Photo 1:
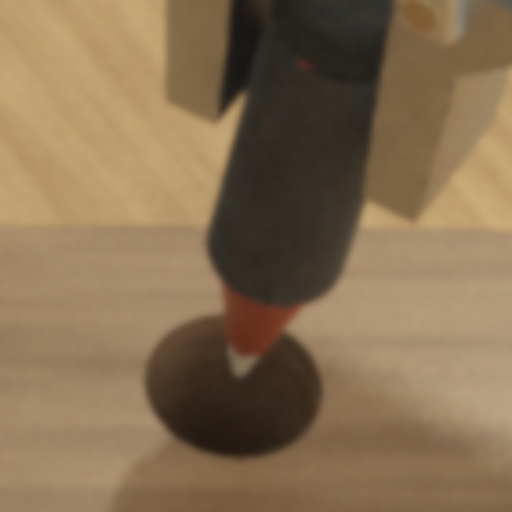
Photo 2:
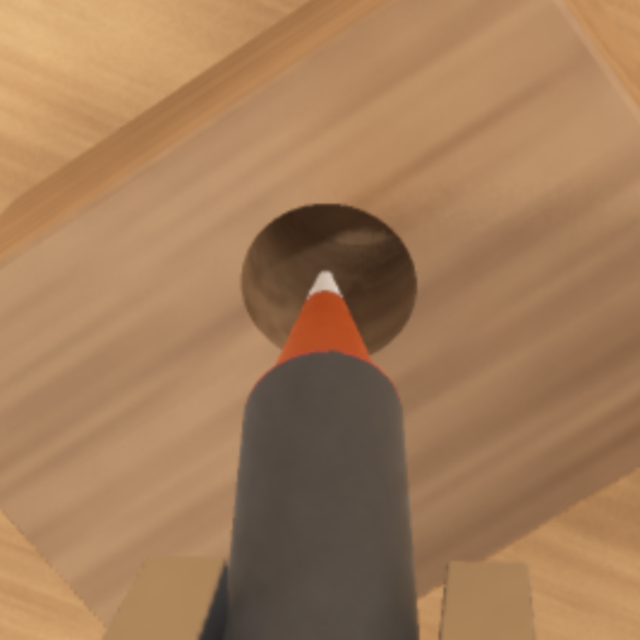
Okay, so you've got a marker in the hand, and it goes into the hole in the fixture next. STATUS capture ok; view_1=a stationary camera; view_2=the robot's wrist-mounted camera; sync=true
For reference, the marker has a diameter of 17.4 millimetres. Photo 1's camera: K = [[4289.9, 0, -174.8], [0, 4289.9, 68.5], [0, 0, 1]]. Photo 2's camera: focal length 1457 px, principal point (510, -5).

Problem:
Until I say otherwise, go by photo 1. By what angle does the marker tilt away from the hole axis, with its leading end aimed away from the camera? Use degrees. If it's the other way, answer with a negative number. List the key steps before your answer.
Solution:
If it were straight, the marker would be seen about 37° from end-on
It's seen about 31° from end-on
Its back end leans 37 - 31 = 6° nearer to the camera, so its leading end points further from the camera
Answer: 6
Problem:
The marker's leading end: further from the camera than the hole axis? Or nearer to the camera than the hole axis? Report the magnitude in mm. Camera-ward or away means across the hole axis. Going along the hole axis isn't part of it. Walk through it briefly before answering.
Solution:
Photo 1: leading end at (238, 369), hole at (233, 385)
Photo 2: leading end at (325, 277), hole at (329, 284)
Let g be the gap along the axis, d the offset away from photo 1's camera, and s the offset to the right in photo 1
s ≈ 0.4 mm
In photo 1 it looks 2.1 mm out along the axis: 0.59 g + 0.81 d = 2.1
In photo 2 it looks -0.8 mm out along the axis: 0.46 g - 0.7 d - 0.55 s = -0.8
Solving: g = 1.3 mm, d = 1.7 mm
Answer: 1.7 mm further
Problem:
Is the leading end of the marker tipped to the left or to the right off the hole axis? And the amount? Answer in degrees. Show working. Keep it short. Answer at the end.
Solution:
Leading end at (238, 369)
50 mm back along its center line: (302, 162)
If it were straight, that would be at (278, 122)
The difference has a component of 29.9 px to the right
At about 8.47 px/mm, that's 29.9 / 8.47 = 3.5 mm
Its back end leans asin(3.5 / 50) = 4° that way, so its leading end points to the left
Answer: 4° left
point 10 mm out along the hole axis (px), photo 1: (240, 338)
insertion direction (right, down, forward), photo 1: [-0.02, 0.64, 0.77]
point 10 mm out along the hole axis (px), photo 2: (319, 321)
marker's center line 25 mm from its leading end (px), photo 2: (323, 389)
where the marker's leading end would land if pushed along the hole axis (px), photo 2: (326, 273)
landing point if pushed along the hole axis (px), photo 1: (237, 375)
